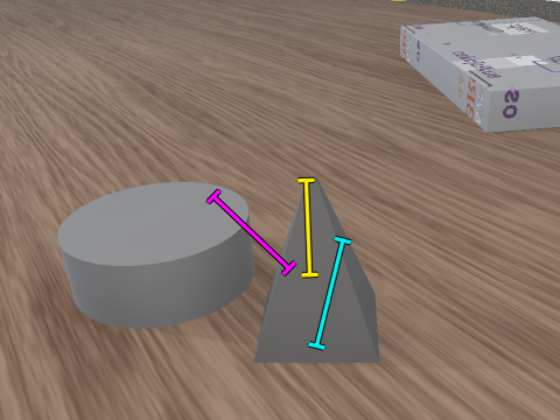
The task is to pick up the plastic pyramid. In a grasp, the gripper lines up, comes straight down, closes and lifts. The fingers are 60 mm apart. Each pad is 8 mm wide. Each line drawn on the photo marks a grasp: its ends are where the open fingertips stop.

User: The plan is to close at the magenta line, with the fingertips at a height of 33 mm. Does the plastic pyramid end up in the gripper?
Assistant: No.
